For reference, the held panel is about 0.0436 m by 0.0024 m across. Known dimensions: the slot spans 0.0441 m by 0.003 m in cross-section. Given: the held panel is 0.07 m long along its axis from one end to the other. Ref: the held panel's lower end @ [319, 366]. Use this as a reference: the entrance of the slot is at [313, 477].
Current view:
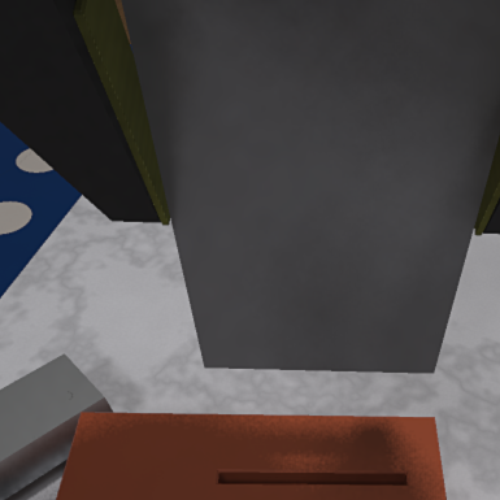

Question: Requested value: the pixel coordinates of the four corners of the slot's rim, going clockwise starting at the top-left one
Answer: [219, 470], [406, 472], [407, 483], [217, 482]
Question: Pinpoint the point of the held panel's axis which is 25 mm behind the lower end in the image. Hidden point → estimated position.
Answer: [322, 266]
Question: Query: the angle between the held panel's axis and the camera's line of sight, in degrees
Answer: 38.9
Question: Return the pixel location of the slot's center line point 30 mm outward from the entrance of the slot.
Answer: [317, 403]
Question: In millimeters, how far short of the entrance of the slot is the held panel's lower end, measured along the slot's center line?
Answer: 35.3 mm
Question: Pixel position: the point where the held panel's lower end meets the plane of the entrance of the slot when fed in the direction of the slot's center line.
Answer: [315, 459]
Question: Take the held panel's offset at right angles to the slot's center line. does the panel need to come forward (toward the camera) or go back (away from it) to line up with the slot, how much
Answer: forward, 4.9 mm
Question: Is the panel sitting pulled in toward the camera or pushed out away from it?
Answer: Pushed out away from the camera, 4.9 mm.
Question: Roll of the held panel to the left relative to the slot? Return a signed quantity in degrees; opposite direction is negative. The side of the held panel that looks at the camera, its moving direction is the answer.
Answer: 1.3
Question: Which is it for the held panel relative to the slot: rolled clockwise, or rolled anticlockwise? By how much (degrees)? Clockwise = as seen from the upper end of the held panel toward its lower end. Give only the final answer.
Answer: 1.3° clockwise
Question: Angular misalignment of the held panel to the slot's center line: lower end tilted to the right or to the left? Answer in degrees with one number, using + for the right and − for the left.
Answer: 1.0
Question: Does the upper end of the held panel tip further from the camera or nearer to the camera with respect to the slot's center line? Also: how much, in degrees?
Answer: 0.0°
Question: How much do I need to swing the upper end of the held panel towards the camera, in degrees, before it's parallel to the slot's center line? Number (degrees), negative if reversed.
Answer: 0.0
